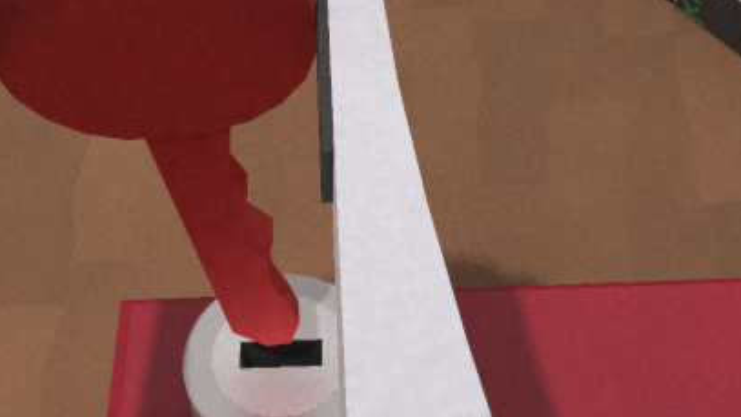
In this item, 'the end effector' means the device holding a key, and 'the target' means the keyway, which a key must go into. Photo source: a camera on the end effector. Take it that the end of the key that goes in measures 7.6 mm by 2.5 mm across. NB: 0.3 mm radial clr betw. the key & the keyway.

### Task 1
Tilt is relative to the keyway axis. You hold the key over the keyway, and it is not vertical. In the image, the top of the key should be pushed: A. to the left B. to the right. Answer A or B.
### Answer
B
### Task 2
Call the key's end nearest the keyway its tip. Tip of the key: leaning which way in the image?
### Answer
Right
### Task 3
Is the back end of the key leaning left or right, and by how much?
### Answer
Left, 7°
